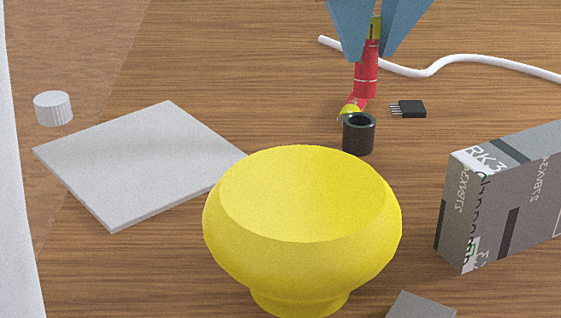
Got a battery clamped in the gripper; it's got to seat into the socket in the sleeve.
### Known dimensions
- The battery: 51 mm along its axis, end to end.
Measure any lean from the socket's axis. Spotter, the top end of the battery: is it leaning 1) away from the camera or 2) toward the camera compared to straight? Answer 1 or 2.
1
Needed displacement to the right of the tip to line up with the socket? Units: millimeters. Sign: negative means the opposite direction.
-2
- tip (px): (364, 96)
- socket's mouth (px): (359, 119)
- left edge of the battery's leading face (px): (352, 95)
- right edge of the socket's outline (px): (371, 120)
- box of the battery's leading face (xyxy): [352, 94, 375, 99]
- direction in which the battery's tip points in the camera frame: [-0.02, 0.93, 0.37]
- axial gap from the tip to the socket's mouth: 16 mm
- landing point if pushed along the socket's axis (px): (362, 119)
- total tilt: 15°
